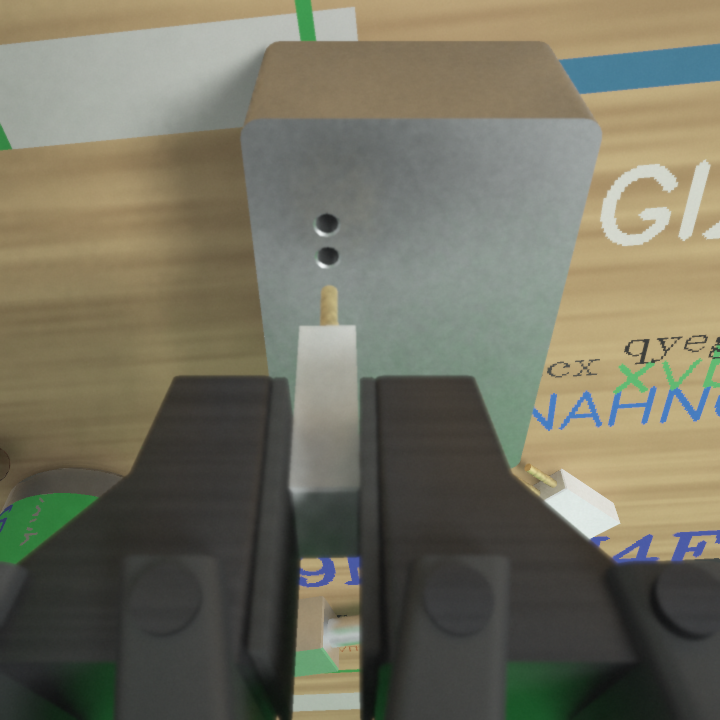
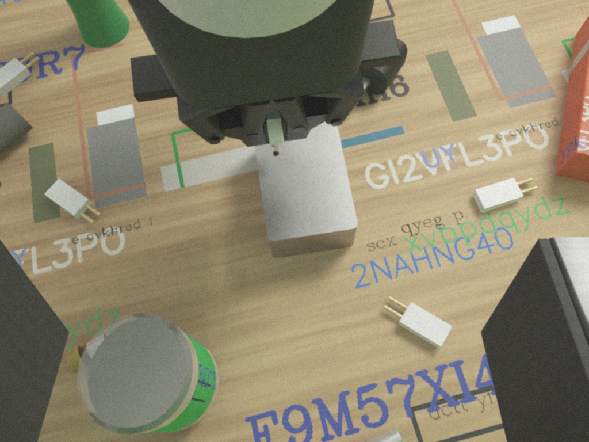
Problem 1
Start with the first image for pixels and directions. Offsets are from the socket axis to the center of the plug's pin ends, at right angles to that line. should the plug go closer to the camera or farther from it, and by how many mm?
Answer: closer to the camera, 3.5 mm
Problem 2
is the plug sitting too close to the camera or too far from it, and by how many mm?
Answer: too far from the camera, 3.5 mm
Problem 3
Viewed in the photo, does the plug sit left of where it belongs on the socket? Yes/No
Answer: No
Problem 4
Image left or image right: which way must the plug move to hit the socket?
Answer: Image left
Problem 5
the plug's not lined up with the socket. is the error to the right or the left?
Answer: to the right
